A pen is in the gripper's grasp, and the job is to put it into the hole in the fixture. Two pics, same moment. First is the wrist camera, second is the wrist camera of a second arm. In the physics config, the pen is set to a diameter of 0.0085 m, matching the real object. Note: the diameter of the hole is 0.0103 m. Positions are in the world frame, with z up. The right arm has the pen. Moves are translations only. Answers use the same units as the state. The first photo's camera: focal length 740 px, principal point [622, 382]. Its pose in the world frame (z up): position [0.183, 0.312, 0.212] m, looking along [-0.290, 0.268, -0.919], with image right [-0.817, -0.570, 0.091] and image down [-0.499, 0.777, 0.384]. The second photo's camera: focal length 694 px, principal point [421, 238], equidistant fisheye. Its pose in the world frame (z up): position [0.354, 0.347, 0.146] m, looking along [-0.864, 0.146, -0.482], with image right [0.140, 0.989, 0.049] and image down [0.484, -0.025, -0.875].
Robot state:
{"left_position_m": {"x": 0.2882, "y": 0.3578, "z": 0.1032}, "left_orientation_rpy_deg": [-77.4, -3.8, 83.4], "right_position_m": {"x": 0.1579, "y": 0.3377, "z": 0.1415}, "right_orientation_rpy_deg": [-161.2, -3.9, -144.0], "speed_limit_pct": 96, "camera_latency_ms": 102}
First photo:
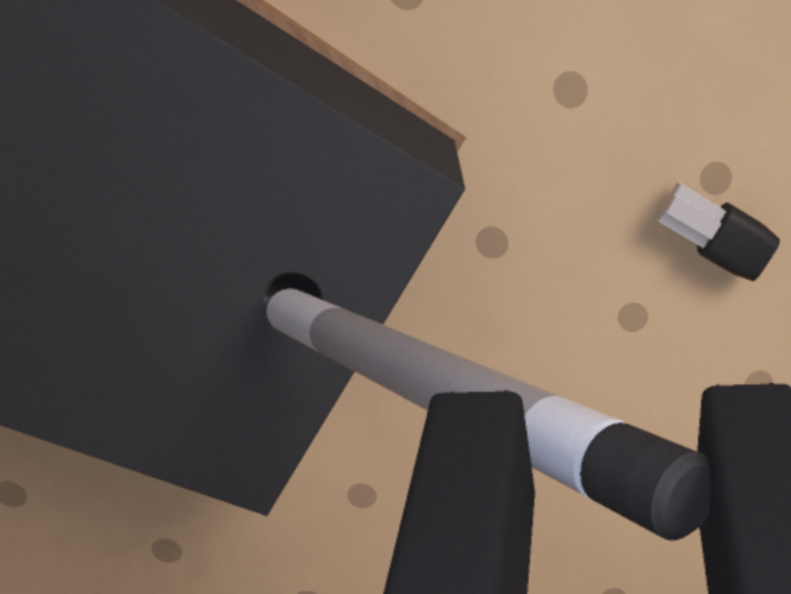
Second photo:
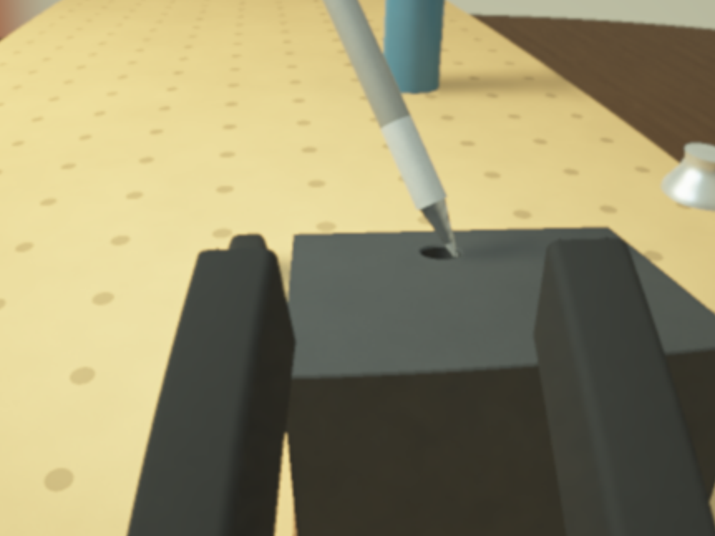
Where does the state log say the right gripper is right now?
{"x": 0.1579, "y": 0.3377, "z": 0.1415}

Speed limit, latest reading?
96%

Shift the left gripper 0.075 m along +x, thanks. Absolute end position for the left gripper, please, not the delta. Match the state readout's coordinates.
{"x": 0.3632, "y": 0.3578, "z": 0.1032}

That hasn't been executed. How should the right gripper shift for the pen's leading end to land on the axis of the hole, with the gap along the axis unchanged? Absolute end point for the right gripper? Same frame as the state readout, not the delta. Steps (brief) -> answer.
Now at {"x": 0.1579, "y": 0.3377, "z": 0.1415}
Move by {"x": -0.0044, "y": -0.0029, "z": -0.0008}
x: 0.1579 - 0.0044 = 0.1535
y: 0.3377 - 0.0029 = 0.3348
z: 0.1415 - 0.0008 = 0.1407
Answer: {"x": 0.1535, "y": 0.3348, "z": 0.1407}
